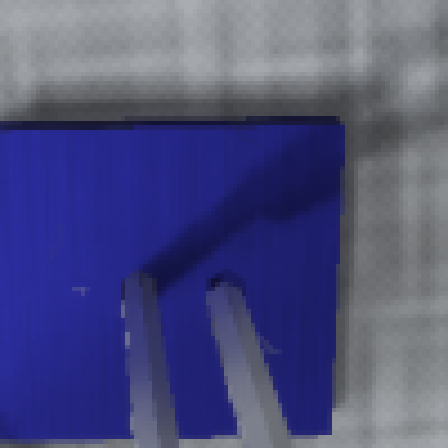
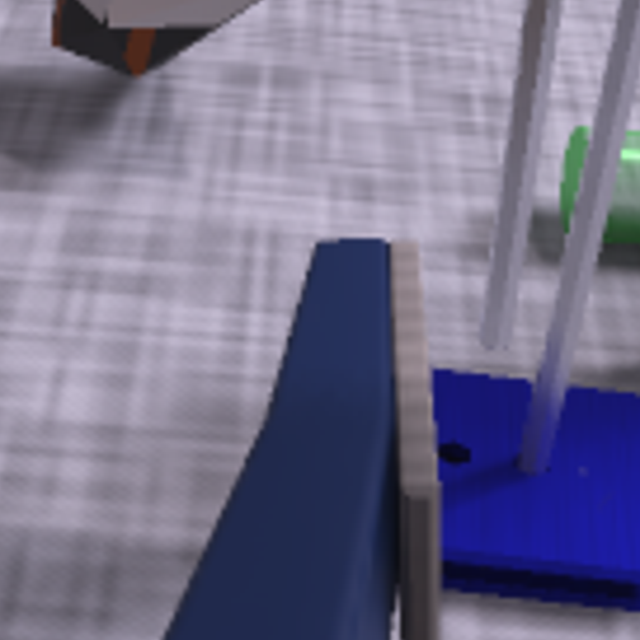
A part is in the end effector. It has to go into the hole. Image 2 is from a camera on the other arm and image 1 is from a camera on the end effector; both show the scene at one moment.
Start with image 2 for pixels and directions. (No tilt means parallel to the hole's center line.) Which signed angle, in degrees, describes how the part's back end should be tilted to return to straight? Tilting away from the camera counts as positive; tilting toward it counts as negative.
-6°

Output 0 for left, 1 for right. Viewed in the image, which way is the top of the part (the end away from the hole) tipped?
0

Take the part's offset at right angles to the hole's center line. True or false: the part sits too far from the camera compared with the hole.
False

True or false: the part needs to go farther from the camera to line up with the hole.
True

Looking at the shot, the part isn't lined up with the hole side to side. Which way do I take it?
Left

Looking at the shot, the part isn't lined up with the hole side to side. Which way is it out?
Right

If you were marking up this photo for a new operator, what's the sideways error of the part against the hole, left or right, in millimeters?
Right, 2.0 mm
